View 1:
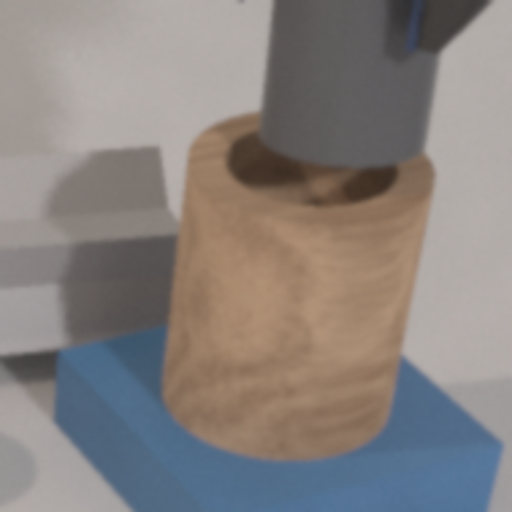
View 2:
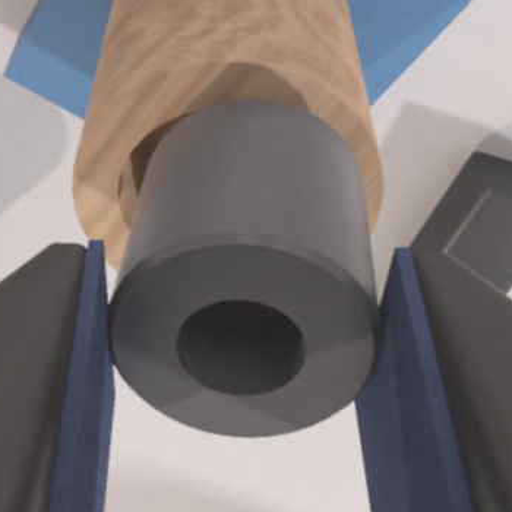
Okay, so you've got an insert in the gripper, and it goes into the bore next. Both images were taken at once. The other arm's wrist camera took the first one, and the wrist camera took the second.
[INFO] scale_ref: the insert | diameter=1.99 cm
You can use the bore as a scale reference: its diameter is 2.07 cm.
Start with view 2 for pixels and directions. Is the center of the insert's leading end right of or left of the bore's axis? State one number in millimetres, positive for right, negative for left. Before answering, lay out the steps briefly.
Leading end at (252, 199), bore at (226, 200)
Gap along the axis ≈ 3.0 mm
Pushed straight in, it lands at (252, 179)
Its miss has a component of 26.0 px right
Scale that way ≈ 10.65 px/mm
Offset = 26.0 / 10.65 = 2.4 mm
Answer: 2.4
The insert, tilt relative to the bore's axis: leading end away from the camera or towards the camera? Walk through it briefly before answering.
If it were straight, the insert would be seen about 39° from end-on
It's seen about 33° from end-on
Its back end leans 39 - 33 = 6° towards the camera, so its leading end points away from the camera
Answer: away
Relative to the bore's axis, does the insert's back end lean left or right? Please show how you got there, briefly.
Leading end at (252, 199)
10 mm back along its center line: (247, 266)
If it were straight, that would be at (254, 275)
The difference has a component of 7.2 px left
At about 12.35 px/mm, that's 7.2 / 12.35 = 0.6 mm
Its back end leans asin(0.6 / 10) = 3° that way, so its leading end points right
Answer: left
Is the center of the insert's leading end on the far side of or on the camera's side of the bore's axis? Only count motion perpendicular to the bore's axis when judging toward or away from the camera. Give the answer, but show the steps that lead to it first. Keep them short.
View 2: leading end at (252, 199), bore at (226, 200)
View 1: leading end at (341, 137), bore at (310, 164)
Let g be the gap along the axis, d the offset away from view 2's camera, and s the offset to the right in view 2
s ≈ 2.4 mm
In view 2 it looks -0.1 mm out along the axis: 0.62 g + 0.78 d - 0.02 s = -0.1
In view 1 it looks 3.4 mm out along the axis: 0.9 g - 0.42 d - 0.14 s = 3.4
Solving: g = 3.0 mm, d = -2.5 mm
Answer: camera's side
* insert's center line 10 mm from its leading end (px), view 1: (353, 51)
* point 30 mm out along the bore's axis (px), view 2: (222, 472)
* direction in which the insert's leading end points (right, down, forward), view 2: [0.10, -0.60, 0.79]
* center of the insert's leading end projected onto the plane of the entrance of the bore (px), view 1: (337, 161)
